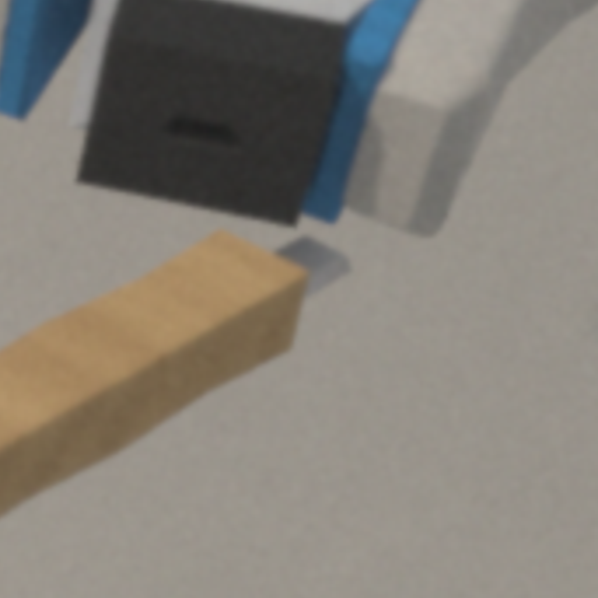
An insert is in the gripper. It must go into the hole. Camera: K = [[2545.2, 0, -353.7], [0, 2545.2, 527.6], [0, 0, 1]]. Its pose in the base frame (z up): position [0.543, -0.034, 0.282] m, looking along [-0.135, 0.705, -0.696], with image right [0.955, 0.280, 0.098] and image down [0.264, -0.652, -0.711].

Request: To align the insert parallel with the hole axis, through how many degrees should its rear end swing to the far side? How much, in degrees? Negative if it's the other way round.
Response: +3
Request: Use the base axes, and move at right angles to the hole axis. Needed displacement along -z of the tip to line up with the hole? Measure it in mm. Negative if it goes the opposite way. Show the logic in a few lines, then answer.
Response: Move right ≈ -7.7 mm, along [0.99, 0.01, 0.12]
Move to the far side ≈ -3.8 mm, along [0.12, -0.09, -0.99]
z: -7.7 × 0.12 + -3.8 × -0.99 = 2.8 mm
So: -2.8
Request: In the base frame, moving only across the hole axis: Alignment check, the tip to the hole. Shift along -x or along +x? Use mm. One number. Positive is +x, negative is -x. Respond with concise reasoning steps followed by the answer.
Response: Move right ≈ -7.7 mm, along [0.99, 0.01, 0.12]
Move to the far side ≈ -3.8 mm, along [0.12, -0.09, -0.99]
x: -7.7 × 0.99 + -3.8 × 0.12 = -8.1 mm
So: -8.1
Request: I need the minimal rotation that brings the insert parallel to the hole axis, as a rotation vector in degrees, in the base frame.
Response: [-1, 3, 31]
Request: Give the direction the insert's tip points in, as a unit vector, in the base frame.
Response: [0.51, 0.86, -0.06]
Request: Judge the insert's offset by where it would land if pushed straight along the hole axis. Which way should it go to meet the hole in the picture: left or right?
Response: Left
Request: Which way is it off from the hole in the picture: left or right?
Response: Right
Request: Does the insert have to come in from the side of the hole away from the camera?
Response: Yes
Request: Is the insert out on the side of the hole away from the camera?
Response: Yes
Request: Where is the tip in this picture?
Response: [324, 250]
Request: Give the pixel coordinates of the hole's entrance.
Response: [202, 133]
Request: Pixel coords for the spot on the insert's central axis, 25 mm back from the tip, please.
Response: [41, 409]
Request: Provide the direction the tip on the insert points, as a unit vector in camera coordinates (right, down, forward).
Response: [0.72, -0.38, 0.57]
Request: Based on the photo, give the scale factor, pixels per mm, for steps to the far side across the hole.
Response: 15.7
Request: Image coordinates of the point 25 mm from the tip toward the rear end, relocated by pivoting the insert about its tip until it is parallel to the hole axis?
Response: [290, 507]
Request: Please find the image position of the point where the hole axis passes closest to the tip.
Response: [194, 172]
